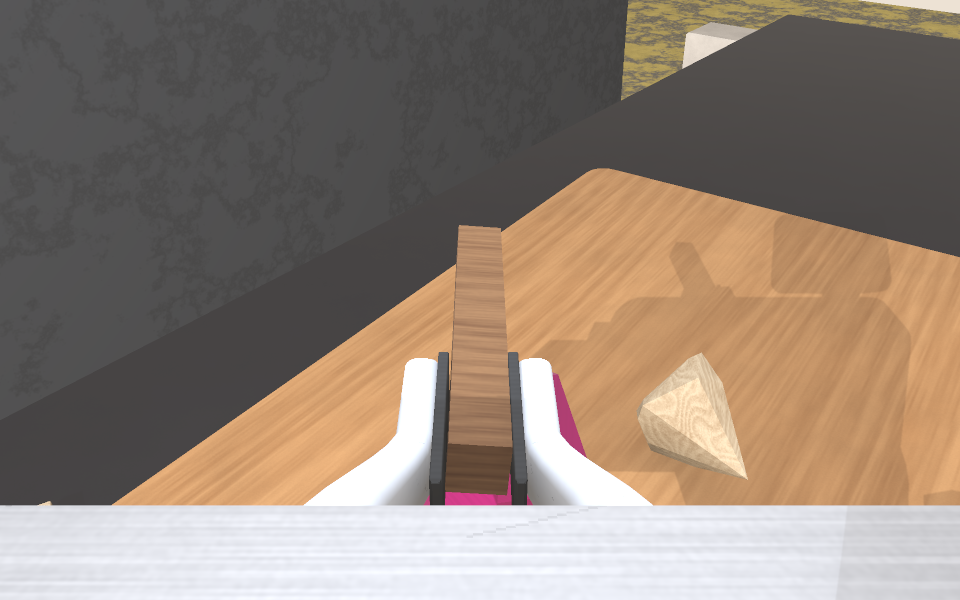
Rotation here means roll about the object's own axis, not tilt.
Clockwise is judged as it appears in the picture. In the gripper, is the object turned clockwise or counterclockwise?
clockwise
